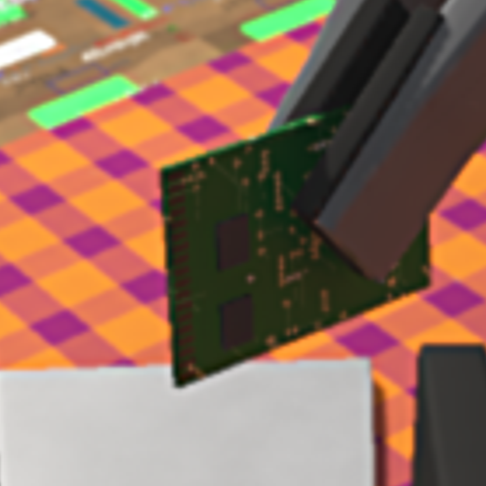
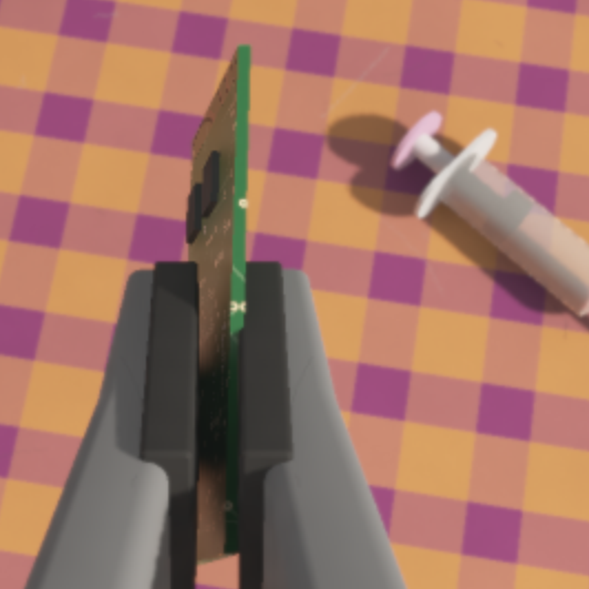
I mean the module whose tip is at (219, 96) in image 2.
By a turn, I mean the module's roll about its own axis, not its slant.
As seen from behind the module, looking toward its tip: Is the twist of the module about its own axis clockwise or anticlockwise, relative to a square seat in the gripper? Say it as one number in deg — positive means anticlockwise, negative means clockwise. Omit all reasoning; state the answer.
-10
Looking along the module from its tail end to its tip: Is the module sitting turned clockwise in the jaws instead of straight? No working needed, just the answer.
yes
